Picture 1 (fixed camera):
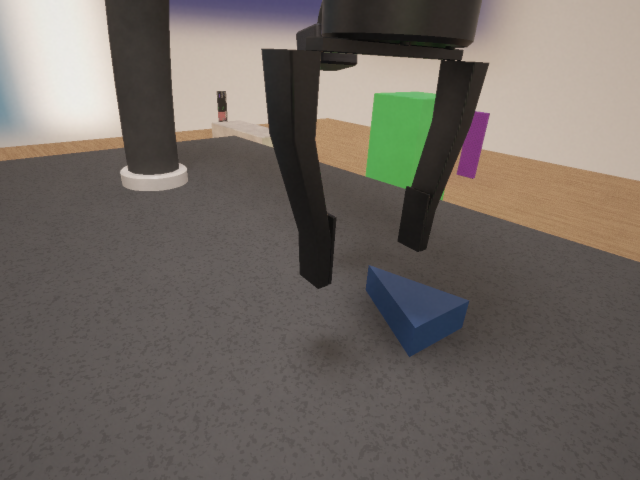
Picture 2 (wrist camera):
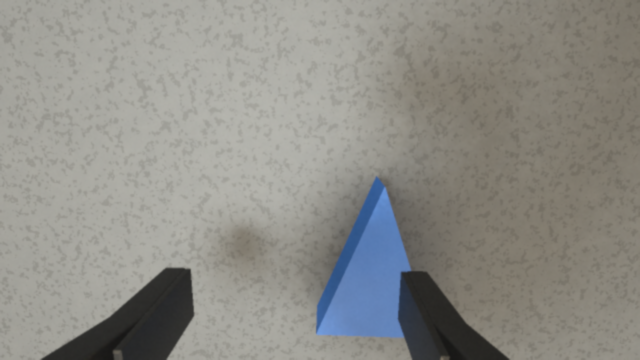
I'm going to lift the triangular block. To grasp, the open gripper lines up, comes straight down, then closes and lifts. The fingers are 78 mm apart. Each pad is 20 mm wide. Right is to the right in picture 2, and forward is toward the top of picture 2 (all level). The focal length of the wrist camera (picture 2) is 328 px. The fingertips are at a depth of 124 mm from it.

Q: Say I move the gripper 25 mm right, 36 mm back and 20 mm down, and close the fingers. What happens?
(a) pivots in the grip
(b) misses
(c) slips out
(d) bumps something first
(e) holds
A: b

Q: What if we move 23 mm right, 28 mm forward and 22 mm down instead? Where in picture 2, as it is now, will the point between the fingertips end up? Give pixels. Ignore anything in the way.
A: (353, 206)

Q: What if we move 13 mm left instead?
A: (262, 293)

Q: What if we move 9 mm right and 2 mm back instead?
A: (320, 298)

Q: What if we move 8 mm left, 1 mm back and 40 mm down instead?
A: (286, 251)

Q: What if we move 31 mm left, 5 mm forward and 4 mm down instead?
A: (217, 276)

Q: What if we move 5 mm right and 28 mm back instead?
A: (310, 356)
